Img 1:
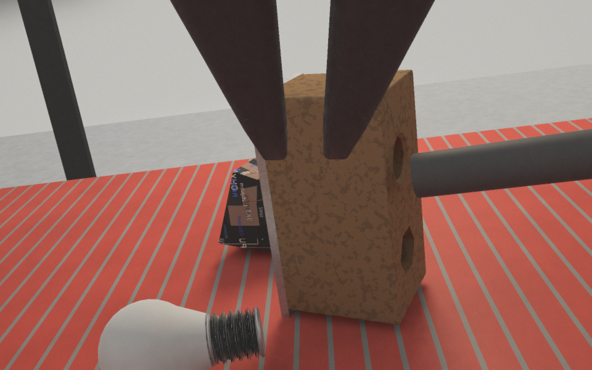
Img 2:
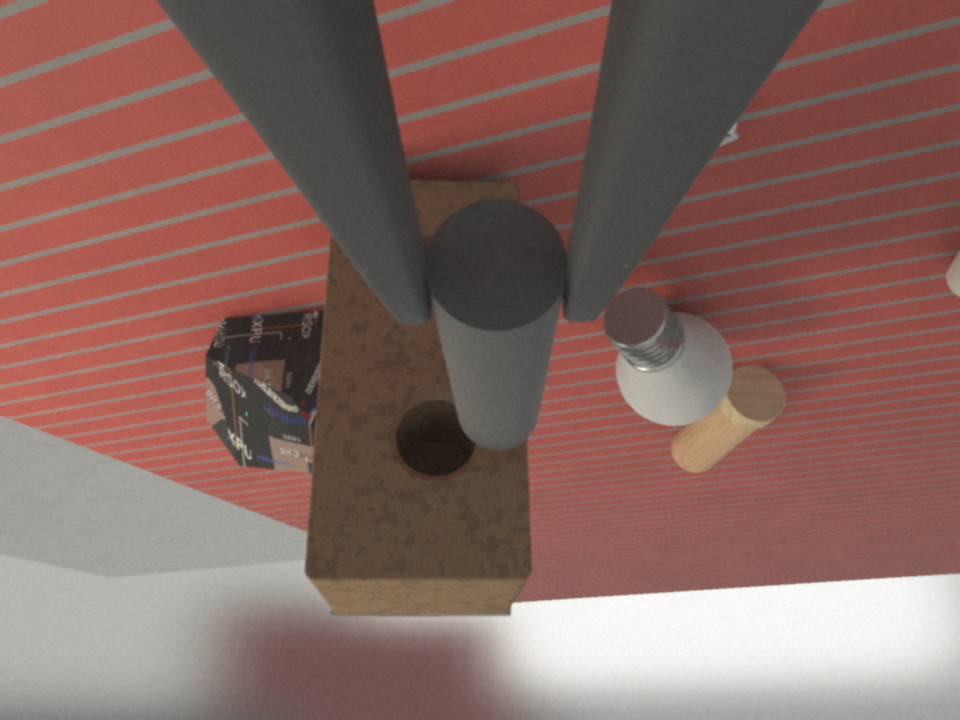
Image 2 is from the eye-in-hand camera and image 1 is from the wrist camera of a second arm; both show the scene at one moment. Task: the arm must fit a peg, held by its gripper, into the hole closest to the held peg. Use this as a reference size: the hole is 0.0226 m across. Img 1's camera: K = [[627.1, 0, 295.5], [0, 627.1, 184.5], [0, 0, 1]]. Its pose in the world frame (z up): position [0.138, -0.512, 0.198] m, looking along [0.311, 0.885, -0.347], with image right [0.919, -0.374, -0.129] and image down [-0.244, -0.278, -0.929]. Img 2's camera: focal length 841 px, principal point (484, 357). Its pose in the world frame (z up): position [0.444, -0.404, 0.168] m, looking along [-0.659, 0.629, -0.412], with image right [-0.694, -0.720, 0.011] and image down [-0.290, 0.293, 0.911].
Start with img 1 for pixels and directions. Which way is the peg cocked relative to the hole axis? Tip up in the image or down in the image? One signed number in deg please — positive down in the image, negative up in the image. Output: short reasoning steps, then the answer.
Tip at (416, 175)
50 mm back along its center line: (523, 162)
If it were straight, that would be at (524, 179)
The difference has a component of 16.9 px up in the image
At about 2.19 px/mm, that's 16.9 / 2.19 = 7.7 mm
Its rear end leans asin(7.7 / 50) = 9° that way, so its tip points down in the image
So: 9
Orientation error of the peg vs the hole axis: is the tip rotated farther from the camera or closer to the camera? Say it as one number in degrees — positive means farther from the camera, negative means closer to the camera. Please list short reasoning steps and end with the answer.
If it were straight, the peg would be seen about 75° from end-on
It's seen about 76° from end-on
Its rear end leans 76 - 75 = 1° farther from the camera, so its tip points closer to the camera
So: -1
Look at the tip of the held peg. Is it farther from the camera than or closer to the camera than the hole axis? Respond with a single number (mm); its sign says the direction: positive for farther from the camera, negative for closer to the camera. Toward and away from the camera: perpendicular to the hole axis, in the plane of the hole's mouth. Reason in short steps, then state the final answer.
Img 1: tip at (416, 175), hole at (400, 158)
Img 2: tip at (498, 409), hole at (436, 435)
Let g be the gap along the axis, d the offset away from img 1's camera, and s the offset downward in img 1
s ≈ 8.7 mm
In img 1 it looks 7.8 mm out along the axis: 0.96 g + 0.29 d = 7.8
In img 2 it looks 16.5 mm across the axis (right is positive): -0.94 d + 0.35 s = 16.5
Solving: g = 12.4 mm, d = -14.3 mm
So: -14.3
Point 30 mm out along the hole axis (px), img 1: (459, 159)
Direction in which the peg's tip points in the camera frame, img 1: [-0.90, 0.12, 0.42]
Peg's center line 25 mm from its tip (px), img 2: (498, 386)
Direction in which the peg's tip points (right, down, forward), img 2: [0.02, 0.28, 0.96]
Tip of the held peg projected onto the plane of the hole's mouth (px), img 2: (495, 425)
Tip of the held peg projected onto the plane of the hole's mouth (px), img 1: (391, 175)
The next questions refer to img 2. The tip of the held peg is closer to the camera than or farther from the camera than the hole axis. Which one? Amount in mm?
4.8 mm farther
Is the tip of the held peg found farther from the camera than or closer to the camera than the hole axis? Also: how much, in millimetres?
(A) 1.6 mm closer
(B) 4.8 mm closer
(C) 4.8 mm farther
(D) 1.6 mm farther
C
